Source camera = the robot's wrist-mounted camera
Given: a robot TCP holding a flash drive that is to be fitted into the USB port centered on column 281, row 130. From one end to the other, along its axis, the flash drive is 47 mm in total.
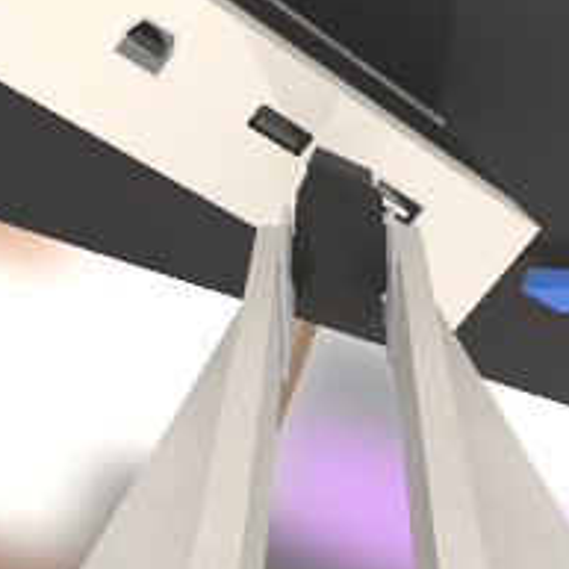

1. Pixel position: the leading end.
(339, 167)
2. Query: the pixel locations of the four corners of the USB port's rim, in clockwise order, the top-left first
(262, 102), (315, 136), (298, 158), (245, 124)
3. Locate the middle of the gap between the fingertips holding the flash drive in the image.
(339, 261)
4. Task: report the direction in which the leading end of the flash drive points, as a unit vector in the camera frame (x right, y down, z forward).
[0.00, -0.43, 0.90]
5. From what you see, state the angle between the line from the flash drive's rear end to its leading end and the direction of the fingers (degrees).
0
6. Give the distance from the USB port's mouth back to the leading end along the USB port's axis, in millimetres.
3.0
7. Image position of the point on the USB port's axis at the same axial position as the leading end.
(284, 137)
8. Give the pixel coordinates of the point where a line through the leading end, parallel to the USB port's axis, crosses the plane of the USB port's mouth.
(335, 160)
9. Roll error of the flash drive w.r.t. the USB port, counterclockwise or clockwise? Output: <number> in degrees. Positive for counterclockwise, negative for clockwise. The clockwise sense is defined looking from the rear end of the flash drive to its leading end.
+13
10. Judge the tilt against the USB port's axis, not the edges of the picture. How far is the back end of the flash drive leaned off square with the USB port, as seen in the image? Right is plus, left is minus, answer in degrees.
-16°
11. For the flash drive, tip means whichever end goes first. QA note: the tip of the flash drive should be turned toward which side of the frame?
Left
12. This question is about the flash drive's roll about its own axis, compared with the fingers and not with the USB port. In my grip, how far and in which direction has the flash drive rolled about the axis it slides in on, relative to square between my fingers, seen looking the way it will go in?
26° clockwise
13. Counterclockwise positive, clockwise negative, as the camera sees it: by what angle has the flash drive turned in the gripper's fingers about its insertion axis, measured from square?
-26°
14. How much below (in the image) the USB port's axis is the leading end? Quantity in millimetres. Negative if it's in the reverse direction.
+7.6
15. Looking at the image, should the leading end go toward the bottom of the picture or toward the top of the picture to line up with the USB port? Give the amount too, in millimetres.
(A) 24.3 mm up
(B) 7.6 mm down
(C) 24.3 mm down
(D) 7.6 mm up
D
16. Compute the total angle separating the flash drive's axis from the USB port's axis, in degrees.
16
